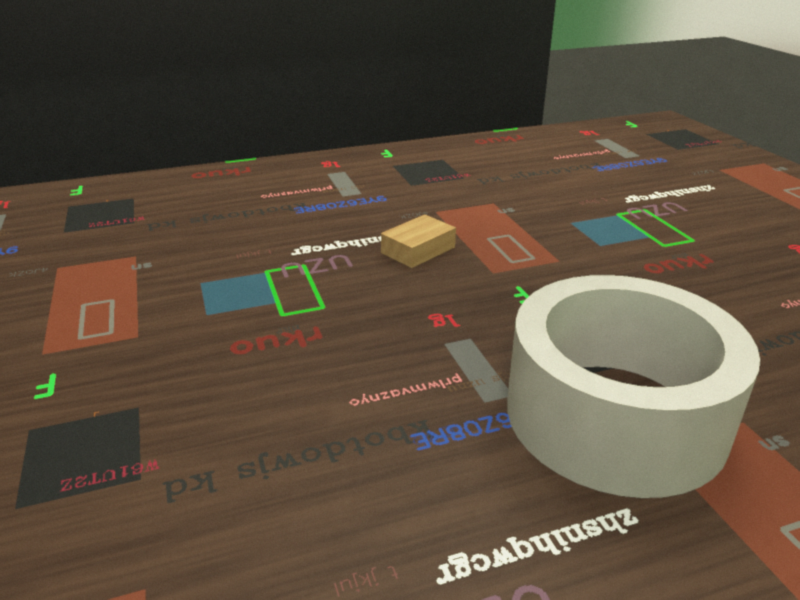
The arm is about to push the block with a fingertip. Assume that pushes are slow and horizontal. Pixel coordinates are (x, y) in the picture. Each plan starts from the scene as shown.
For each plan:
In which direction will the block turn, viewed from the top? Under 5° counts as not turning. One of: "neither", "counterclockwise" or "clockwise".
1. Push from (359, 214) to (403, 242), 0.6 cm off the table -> counterclockwise
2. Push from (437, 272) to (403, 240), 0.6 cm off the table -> clockwise
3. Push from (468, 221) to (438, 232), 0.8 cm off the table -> neither
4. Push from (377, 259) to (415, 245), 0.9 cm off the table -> counterclockwise
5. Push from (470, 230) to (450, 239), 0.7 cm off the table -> clockwise
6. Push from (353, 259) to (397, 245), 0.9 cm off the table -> neither
